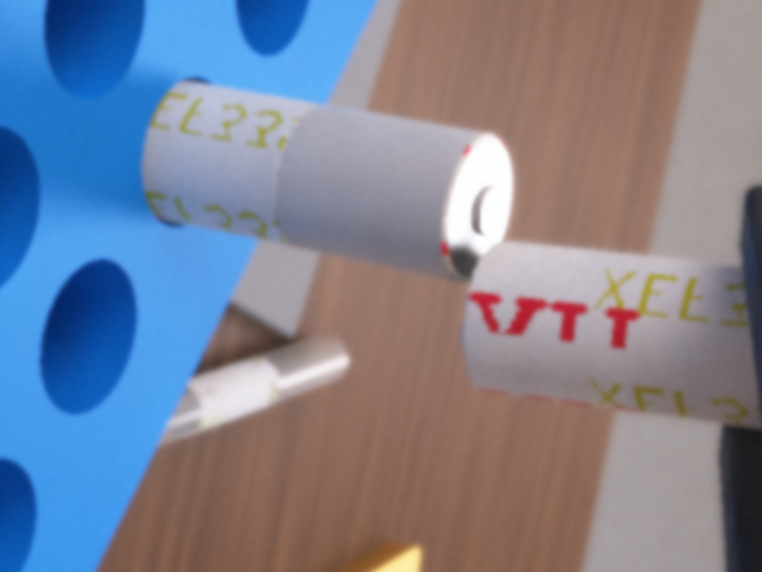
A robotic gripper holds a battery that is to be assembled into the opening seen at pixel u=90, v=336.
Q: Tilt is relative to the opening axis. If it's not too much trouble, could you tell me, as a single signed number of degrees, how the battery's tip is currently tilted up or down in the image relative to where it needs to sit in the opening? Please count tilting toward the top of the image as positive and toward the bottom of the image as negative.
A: -5.4°
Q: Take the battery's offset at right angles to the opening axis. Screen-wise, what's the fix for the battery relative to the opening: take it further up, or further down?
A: Take it further down on the screen.
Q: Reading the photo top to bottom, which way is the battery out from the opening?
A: Toward the top
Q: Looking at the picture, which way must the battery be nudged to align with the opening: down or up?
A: Down
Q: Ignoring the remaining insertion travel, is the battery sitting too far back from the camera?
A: Yes.
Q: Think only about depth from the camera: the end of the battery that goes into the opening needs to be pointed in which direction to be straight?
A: Away from the camera
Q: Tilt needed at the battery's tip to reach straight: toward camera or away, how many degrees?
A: Away, 3.3°
